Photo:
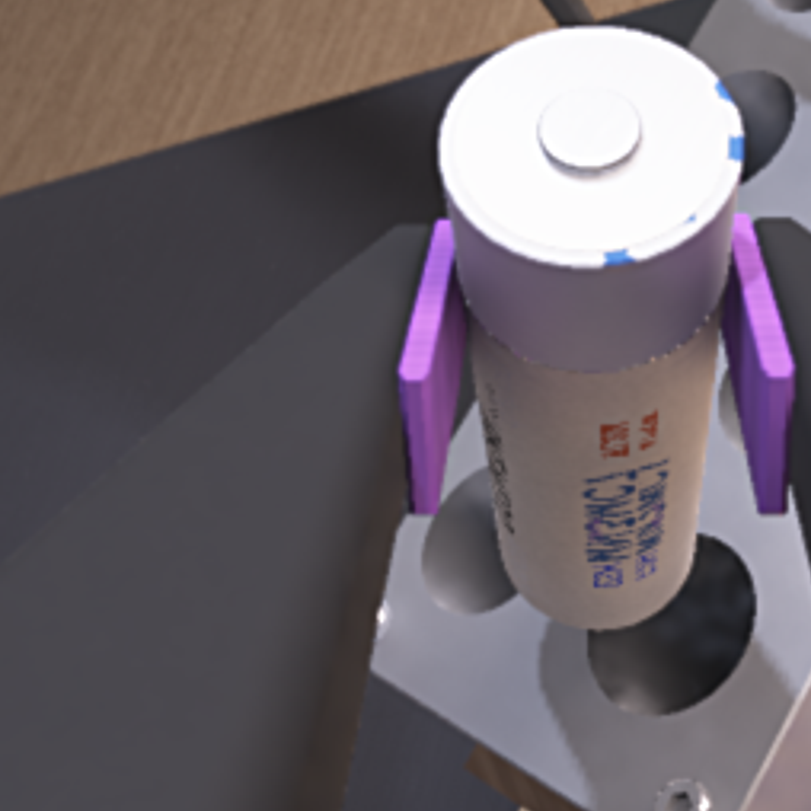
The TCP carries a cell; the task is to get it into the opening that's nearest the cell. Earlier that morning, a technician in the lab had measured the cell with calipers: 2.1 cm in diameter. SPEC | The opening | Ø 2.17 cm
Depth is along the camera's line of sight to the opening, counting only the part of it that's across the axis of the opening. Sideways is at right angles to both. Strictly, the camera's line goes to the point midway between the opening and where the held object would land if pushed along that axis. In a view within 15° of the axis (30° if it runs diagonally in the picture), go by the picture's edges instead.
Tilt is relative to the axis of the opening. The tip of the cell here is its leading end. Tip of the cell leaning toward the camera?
No
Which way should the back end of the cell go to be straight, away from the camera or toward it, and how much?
Away from the camera, 28.1 degrees.
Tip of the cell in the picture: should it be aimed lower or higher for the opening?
higher
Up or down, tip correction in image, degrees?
Up 17.6°
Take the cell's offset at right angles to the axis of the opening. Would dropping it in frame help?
Yes
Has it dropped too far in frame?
No
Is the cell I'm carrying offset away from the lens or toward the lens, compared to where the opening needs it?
It's offset away from the lens.
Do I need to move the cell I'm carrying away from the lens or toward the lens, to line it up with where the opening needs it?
I need to move it toward the lens.
